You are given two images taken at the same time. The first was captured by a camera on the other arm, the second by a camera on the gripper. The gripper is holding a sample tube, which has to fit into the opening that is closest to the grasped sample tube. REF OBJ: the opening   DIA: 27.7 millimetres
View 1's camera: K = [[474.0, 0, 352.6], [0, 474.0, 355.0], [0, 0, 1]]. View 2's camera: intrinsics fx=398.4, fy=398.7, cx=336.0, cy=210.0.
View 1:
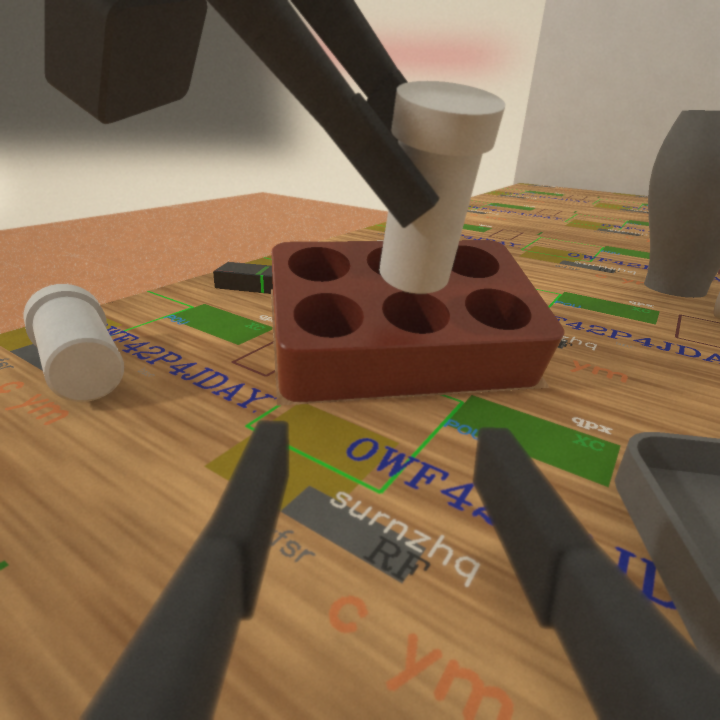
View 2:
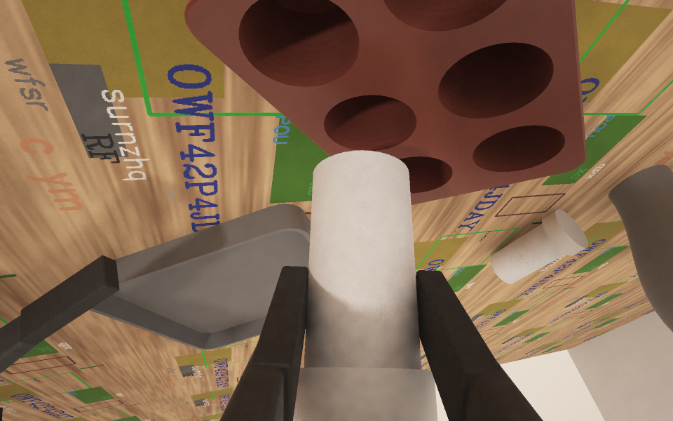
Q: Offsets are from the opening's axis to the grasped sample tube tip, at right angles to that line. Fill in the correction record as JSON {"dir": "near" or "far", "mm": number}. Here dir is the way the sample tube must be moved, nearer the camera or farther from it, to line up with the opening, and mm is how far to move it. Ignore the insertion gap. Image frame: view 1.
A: {"dir": "far", "mm": 2.3}

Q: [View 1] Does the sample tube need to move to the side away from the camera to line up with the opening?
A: Yes

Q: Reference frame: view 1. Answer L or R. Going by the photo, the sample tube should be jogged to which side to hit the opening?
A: R

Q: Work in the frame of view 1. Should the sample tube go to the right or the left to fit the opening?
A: It should go to the right.

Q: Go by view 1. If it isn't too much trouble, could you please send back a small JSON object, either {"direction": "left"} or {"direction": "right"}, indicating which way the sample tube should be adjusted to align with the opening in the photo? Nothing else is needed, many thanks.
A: {"direction": "right"}
